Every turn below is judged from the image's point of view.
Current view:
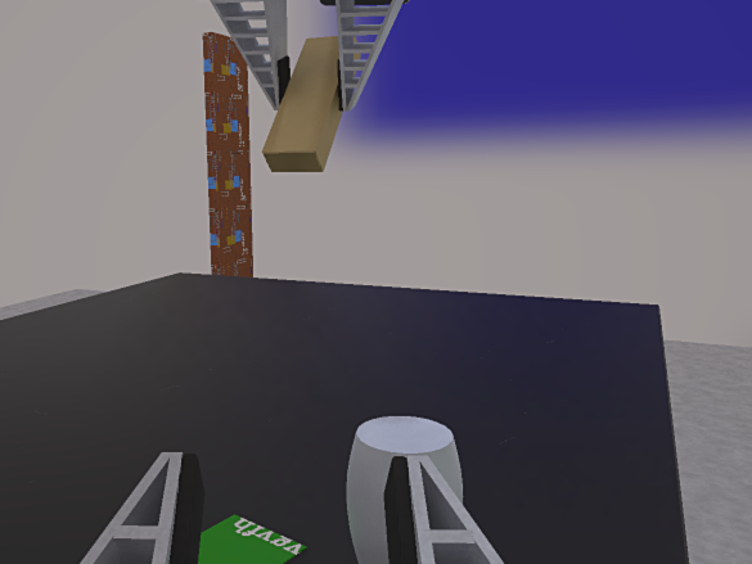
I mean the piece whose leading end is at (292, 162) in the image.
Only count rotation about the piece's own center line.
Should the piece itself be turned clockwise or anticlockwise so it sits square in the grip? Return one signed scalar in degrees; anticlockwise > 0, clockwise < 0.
-6
